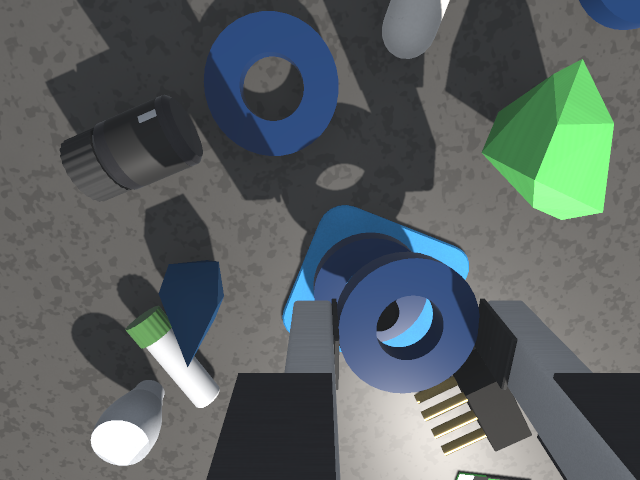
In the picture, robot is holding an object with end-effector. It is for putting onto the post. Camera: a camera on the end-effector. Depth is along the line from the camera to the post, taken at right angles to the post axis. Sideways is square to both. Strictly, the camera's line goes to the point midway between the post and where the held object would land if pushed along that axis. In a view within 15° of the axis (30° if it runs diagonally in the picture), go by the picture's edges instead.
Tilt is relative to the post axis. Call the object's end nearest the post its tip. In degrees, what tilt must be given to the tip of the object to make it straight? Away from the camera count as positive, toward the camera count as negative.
-3°

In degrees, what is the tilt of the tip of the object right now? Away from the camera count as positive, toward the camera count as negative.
+3°

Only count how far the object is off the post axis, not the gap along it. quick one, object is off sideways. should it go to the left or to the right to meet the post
to the left

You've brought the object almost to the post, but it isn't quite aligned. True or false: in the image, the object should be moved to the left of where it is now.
True

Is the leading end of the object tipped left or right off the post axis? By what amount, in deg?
Left, 5 degrees

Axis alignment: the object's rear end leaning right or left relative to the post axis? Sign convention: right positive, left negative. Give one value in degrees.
5
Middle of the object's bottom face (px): x=401, y=317
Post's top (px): x=380, y=316
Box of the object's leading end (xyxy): [334, 251, 466, 378]
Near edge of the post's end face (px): x=374, y=303
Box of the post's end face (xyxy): [365, 302, 395, 329]
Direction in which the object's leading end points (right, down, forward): [-0.10, -0.22, 0.97]
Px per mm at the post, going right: 2.6
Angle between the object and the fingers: 11 degrees
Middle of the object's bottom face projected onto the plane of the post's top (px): x=398, y=310
